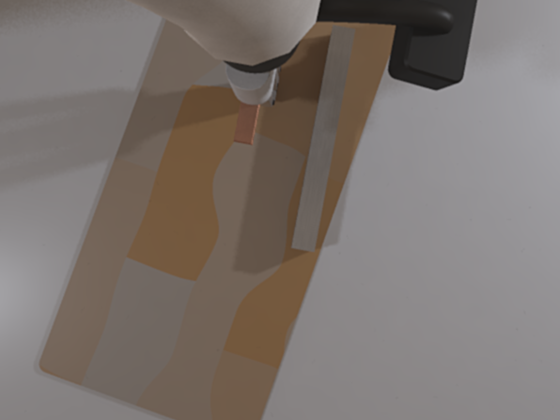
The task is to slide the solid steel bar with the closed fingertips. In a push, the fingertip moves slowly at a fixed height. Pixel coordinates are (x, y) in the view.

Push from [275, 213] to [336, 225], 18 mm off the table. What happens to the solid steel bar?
It slides, and turns counterclockwise by about 20° (seen from above).
